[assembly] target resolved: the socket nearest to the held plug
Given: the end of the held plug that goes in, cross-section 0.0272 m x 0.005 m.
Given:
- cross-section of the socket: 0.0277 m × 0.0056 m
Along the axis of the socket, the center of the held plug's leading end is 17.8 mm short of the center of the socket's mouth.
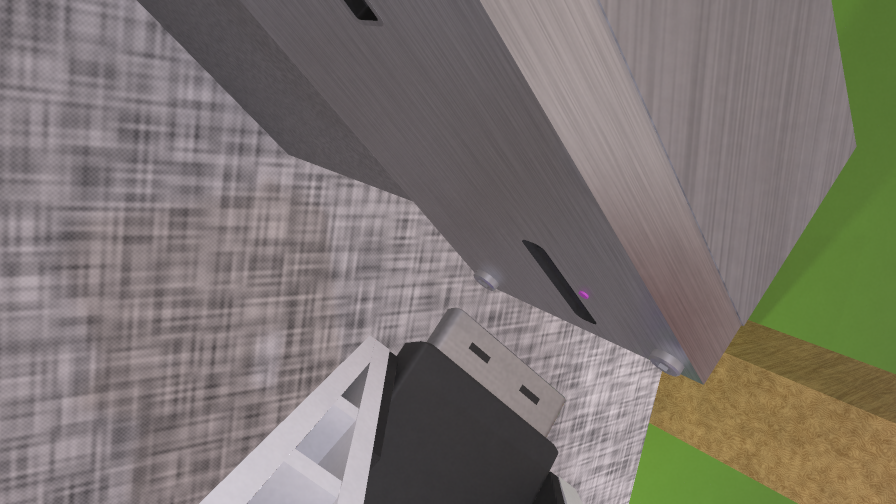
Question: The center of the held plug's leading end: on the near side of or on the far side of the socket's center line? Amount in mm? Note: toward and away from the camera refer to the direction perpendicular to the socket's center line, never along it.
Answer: 6.2 mm to the near side
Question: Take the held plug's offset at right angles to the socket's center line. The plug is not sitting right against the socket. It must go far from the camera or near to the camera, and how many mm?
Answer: Far from the camera, by 6.2 mm.
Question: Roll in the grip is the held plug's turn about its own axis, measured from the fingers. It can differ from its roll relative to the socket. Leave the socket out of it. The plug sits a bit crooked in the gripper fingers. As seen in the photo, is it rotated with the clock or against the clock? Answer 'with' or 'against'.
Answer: with
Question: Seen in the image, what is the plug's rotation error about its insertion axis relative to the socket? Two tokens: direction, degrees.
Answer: anticlockwise 25.8
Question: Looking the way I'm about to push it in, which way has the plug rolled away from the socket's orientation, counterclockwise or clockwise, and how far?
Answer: Counterclockwise, 25.8°.
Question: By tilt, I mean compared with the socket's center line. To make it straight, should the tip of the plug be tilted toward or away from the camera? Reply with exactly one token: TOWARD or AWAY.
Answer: TOWARD
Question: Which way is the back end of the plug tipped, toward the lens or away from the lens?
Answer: Toward the lens
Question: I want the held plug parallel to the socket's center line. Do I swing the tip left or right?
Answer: Right
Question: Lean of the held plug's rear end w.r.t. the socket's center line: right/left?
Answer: Right
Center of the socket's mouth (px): [561, 284]
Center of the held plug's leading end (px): [508, 355]
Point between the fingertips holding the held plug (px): [448, 445]
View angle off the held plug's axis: 70.2°
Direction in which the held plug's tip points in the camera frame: [0.51, -0.75, 0.41]
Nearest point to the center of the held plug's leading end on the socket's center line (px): [506, 360]
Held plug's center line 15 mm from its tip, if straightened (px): [457, 426]
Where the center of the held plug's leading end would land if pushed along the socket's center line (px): [565, 275]
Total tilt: 12.0°
